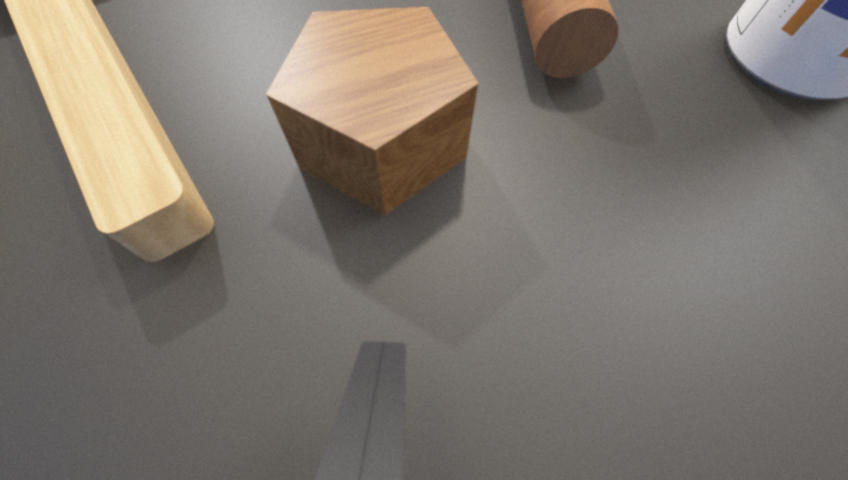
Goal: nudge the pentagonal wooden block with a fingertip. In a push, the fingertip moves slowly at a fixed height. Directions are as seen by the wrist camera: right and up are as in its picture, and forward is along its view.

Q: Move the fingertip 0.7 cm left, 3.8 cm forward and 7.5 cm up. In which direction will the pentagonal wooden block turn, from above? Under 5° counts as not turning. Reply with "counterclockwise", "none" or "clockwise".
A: none

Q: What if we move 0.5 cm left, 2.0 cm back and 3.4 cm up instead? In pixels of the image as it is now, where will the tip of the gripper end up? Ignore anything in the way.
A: (351, 218)

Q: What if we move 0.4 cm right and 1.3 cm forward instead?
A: (402, 342)

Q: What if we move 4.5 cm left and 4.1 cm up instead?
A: (205, 194)

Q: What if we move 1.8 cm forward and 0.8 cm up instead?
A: (391, 310)

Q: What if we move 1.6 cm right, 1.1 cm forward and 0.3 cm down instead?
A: (444, 354)

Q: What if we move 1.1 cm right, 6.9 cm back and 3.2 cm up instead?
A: (438, 208)
